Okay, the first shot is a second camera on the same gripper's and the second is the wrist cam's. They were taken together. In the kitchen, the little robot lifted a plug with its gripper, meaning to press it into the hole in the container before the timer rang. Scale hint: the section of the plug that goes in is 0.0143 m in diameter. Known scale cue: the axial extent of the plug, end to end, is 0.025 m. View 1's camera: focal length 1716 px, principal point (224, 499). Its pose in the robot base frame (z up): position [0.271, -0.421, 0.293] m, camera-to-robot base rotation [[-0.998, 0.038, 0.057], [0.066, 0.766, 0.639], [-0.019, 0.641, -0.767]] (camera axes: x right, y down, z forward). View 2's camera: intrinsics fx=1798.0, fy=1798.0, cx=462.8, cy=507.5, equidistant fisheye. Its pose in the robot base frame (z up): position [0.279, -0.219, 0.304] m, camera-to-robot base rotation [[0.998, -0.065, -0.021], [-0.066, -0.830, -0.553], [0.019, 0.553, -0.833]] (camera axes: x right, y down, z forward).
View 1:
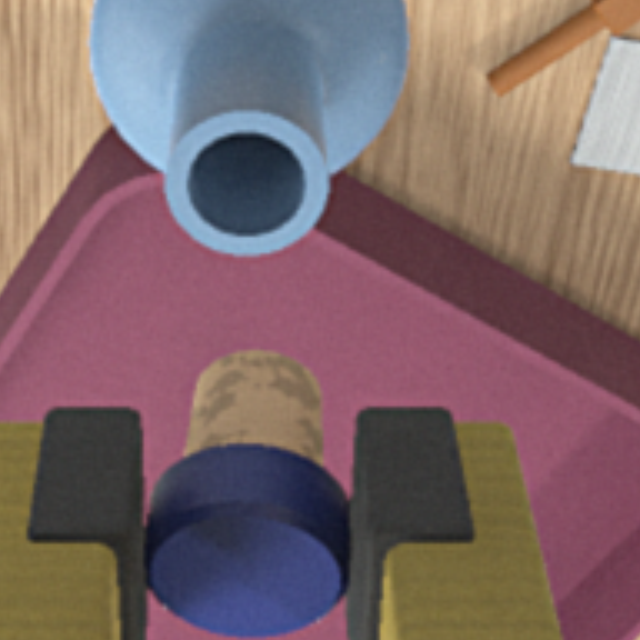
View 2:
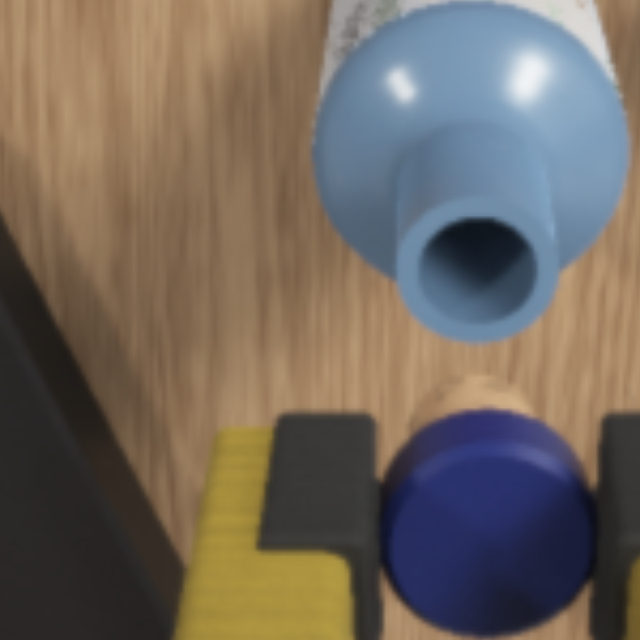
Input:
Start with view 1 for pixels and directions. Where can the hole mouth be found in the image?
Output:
(246, 185)

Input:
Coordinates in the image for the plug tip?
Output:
(258, 397)

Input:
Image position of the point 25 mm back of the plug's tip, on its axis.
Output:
(245, 579)

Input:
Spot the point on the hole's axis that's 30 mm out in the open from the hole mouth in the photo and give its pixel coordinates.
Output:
(244, 322)

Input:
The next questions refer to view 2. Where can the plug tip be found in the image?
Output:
(472, 435)

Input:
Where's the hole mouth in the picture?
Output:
(477, 271)

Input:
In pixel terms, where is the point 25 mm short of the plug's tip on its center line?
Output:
(491, 548)

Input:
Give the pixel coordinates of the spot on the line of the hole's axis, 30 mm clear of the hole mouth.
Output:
(484, 393)

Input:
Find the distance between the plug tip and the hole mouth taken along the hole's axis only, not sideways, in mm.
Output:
41.4 mm

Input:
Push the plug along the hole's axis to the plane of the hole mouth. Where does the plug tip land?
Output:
(464, 258)

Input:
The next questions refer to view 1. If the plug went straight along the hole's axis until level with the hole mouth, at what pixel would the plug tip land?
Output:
(259, 197)

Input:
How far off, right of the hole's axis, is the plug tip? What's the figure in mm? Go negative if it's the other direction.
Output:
1.6

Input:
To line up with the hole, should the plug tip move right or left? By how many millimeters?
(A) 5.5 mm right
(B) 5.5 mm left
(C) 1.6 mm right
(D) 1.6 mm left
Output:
D

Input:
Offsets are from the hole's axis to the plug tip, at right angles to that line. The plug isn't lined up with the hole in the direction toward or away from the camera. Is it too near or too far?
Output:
Too far

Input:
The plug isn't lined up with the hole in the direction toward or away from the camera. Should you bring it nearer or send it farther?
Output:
Nearer

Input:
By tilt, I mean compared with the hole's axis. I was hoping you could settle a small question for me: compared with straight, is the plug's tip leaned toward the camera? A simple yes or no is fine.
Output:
Yes

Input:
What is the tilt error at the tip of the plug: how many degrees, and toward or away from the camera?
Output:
7° toward the camera
